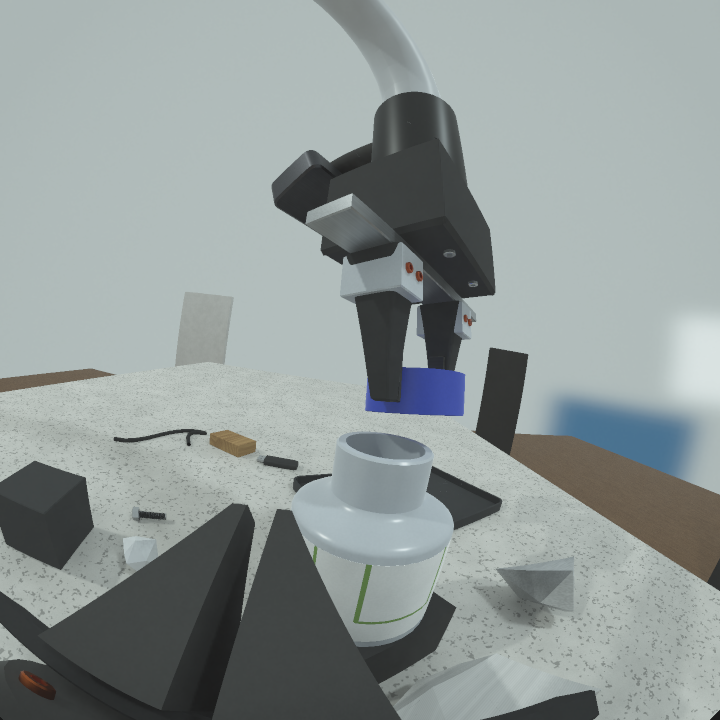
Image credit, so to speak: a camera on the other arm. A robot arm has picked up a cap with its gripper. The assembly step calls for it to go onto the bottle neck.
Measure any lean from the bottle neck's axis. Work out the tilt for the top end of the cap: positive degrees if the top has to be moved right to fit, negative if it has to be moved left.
+6°
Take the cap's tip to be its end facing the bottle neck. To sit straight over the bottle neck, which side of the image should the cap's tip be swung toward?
Left
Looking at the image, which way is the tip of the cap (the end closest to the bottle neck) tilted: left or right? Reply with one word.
right
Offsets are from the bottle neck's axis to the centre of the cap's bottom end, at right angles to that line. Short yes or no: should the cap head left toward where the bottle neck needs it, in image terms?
Yes
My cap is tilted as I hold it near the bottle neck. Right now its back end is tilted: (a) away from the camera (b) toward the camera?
a
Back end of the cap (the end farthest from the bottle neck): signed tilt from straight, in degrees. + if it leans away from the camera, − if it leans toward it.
10°
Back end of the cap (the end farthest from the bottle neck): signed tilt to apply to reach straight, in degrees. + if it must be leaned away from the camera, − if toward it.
-10°
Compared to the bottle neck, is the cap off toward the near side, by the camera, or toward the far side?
Toward the far side, 19.1 mm.
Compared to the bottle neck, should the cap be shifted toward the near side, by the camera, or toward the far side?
Toward the near side, 19.1 mm.
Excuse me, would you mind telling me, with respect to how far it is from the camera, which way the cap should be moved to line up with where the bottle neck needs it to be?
Nearer the camera
